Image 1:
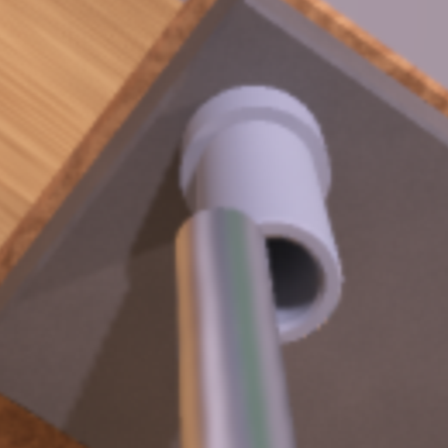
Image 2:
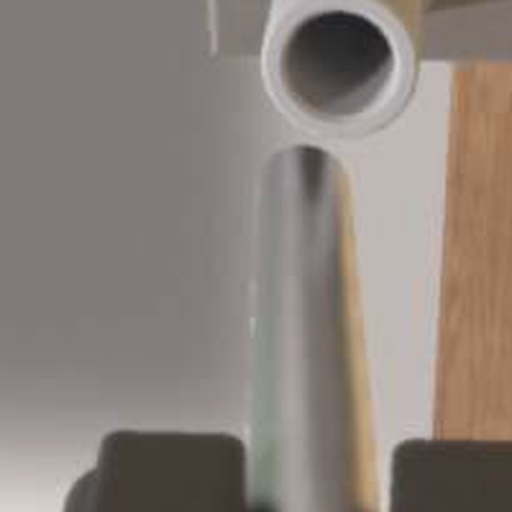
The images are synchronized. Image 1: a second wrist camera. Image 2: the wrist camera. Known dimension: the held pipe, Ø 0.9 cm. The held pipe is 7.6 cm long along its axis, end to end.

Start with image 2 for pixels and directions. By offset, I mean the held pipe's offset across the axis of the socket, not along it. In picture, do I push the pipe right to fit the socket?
Yes
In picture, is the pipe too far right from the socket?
No
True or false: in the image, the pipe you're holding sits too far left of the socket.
True
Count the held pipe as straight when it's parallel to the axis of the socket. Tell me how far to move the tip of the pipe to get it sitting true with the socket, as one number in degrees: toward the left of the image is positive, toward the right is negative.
-4°
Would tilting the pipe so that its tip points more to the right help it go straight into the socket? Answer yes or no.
yes
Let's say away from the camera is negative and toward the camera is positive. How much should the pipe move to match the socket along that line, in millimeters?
+9.7 mm
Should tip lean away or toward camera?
toward
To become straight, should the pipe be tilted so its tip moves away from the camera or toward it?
It should be tilted so its tip moves toward the camera.
